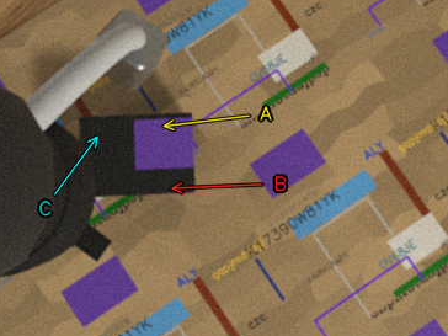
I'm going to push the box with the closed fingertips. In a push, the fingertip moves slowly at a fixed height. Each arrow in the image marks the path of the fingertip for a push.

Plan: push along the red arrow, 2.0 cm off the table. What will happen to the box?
It slides, and turns clockwise by about 20° (seen from above).
